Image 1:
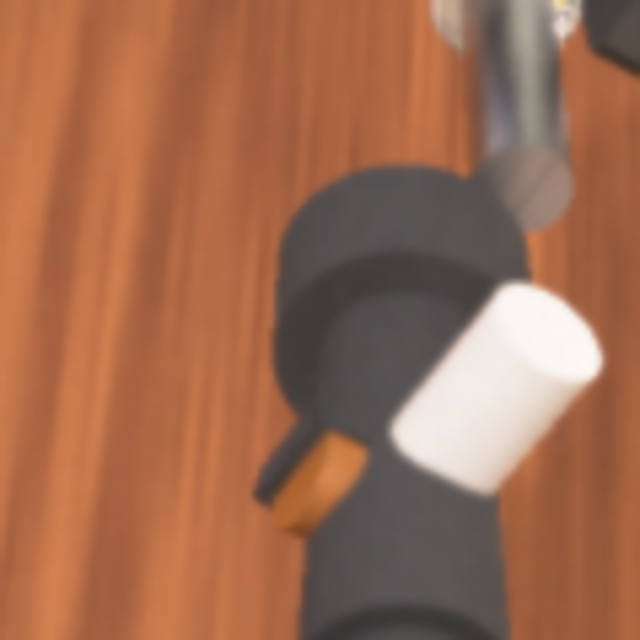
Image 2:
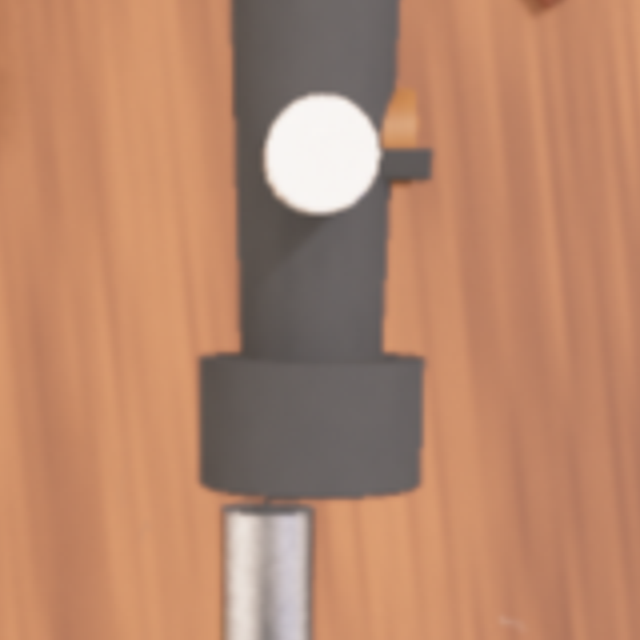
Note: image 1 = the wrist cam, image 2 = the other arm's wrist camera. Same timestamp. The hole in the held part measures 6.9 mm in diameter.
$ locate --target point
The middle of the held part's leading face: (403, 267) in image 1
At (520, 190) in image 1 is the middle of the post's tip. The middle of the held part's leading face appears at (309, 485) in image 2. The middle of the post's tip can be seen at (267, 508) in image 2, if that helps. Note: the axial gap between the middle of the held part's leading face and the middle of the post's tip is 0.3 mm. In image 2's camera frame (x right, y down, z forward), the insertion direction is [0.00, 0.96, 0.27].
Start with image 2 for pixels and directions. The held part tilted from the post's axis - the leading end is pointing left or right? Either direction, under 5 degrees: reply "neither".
neither

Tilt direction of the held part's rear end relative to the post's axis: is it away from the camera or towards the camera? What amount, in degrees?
Away, 1.0 degrees

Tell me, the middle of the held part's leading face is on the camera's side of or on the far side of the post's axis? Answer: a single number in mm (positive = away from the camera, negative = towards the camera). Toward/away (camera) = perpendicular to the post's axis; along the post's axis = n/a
8.9

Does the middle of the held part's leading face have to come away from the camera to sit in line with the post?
No

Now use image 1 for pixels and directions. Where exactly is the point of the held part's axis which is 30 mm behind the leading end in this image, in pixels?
(404, 587)

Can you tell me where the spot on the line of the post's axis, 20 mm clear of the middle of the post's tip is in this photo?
(535, 388)

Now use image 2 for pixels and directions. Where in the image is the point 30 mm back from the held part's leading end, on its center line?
(314, 57)

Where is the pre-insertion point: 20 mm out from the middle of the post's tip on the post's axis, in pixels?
(268, 210)

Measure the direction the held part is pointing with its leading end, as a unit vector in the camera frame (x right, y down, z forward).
[0.00, 0.97, 0.25]

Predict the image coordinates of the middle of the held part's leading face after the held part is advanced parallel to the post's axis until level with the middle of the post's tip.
(309, 489)

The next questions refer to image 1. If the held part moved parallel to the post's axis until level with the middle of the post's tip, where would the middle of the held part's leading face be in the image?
(403, 265)

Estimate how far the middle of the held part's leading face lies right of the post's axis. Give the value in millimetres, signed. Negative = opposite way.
-7.7

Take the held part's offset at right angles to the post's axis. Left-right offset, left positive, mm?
7.7 mm
